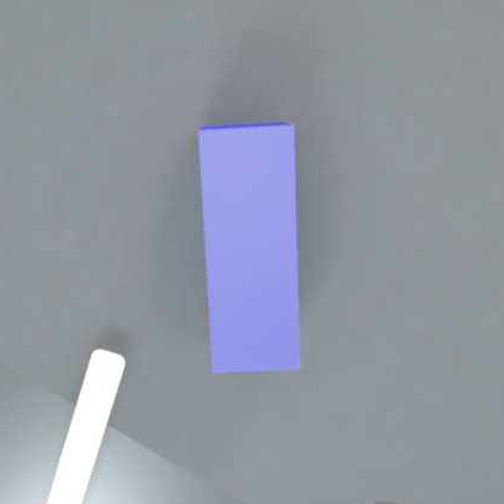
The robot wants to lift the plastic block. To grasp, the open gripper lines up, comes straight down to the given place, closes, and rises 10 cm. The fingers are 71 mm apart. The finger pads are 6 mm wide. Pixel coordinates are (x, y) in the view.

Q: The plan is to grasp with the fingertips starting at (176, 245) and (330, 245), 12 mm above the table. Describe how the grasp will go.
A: It's held firmly, and lifts cleanly.
